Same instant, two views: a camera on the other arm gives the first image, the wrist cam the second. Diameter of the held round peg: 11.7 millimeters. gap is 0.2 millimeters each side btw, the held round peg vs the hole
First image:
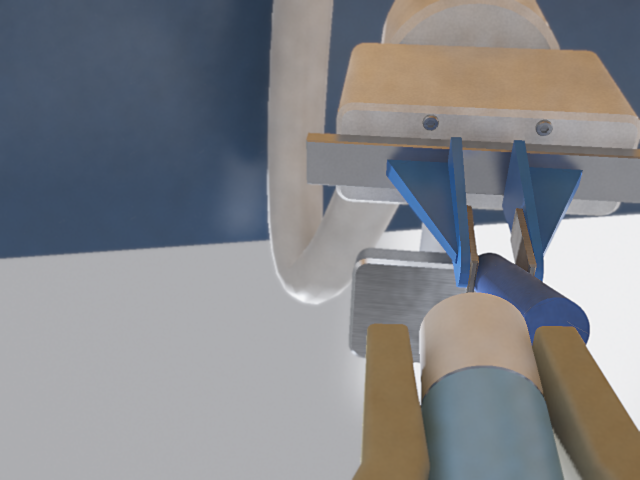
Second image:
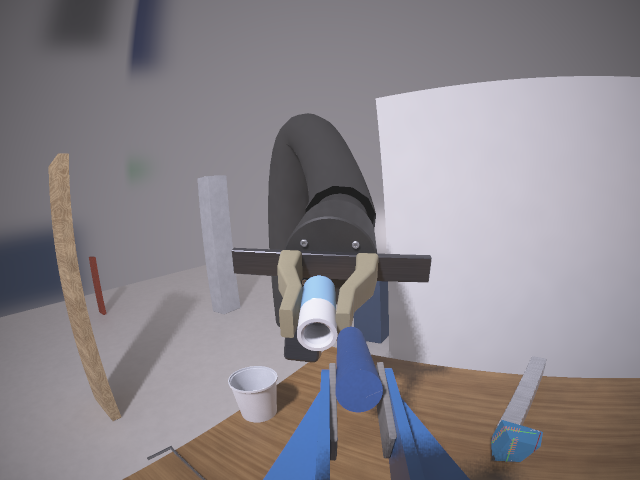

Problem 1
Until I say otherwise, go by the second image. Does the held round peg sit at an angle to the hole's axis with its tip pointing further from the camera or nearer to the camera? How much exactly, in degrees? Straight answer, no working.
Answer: 24 degrees further

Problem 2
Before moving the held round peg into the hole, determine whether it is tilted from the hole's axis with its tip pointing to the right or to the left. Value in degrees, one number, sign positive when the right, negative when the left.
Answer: 1
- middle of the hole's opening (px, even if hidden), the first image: (472, 336)
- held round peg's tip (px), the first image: (556, 330)
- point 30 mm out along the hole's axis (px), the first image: (461, 246)
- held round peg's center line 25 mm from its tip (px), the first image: (522, 301)
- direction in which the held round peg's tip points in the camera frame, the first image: [-0.07, 0.11, -0.99]
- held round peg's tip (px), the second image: (350, 339)
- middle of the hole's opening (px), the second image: (317, 335)
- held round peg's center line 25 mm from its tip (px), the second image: (353, 354)
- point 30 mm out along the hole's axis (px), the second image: (314, 381)
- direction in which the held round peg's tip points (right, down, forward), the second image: [0.05, 0.10, 0.99]
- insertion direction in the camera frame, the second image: [0.01, -0.31, 0.95]
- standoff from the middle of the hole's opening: 4.1 mm
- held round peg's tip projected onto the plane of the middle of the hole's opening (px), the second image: (350, 334)
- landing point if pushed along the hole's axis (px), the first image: (560, 345)

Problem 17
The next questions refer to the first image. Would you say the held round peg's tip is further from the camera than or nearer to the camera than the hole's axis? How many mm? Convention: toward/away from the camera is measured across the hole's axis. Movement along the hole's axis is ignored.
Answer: 5.1 mm further
